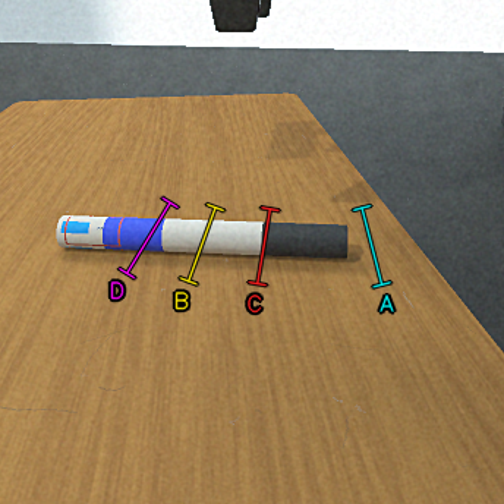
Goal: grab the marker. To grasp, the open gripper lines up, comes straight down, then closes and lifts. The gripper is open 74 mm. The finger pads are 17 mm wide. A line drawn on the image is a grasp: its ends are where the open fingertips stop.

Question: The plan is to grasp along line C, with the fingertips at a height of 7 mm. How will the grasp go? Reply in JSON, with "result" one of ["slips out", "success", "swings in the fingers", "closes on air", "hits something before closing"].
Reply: {"result": "success"}
